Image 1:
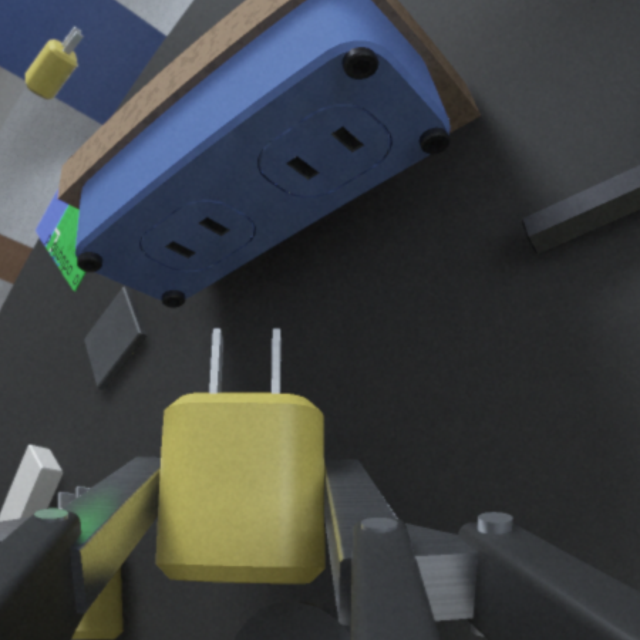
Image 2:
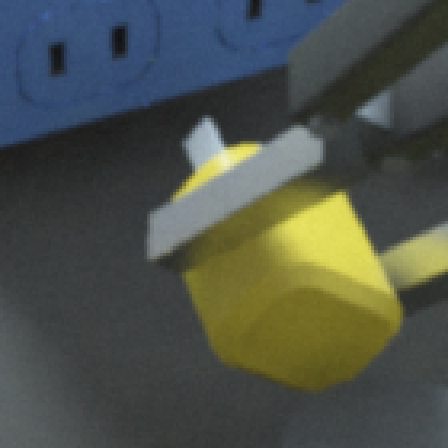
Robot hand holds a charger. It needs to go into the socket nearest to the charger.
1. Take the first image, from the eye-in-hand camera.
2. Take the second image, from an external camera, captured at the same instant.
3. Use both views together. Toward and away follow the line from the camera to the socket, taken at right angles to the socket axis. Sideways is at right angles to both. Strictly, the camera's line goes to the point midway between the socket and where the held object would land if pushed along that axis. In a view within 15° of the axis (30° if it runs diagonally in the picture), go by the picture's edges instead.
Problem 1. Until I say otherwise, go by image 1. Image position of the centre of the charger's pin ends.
[247, 333]
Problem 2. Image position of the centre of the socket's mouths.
[197, 238]
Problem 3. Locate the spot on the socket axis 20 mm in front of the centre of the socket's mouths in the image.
[199, 305]
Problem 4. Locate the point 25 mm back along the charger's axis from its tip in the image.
[244, 446]
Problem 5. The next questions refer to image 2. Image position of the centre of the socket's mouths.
[88, 50]
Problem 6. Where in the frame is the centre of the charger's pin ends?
[223, 143]
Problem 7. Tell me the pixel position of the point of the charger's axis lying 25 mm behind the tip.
[264, 233]
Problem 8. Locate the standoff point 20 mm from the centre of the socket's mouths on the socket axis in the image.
[129, 114]
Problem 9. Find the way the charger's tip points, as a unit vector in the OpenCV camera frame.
[-0.25, -0.69, 0.67]
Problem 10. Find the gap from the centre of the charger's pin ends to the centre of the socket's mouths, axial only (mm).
33
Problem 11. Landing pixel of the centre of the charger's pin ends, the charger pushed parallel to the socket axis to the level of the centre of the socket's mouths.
[151, 38]
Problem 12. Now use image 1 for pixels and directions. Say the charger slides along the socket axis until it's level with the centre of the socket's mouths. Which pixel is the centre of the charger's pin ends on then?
[237, 216]
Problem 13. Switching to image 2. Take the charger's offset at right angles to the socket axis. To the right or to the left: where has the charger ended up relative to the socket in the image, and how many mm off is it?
To the right, 11 mm
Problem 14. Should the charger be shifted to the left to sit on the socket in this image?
Yes
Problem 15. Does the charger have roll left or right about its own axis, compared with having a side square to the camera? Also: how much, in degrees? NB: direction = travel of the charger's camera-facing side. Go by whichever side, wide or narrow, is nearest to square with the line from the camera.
32 degrees left
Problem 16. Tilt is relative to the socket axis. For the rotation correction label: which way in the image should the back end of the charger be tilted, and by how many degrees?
Right, 7°
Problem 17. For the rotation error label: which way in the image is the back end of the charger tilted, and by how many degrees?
Left, 7°
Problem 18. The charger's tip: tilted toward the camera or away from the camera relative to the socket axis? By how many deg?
4 degrees away
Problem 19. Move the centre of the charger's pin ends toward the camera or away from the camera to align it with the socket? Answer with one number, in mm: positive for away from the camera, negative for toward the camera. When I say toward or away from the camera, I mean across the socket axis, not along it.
-7
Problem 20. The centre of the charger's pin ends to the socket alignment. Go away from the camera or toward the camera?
toward
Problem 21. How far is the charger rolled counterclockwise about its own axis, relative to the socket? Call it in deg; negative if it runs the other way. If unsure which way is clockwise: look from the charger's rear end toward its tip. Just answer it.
-39
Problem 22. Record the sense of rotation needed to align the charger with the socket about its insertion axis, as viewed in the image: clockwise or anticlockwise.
anticlockwise
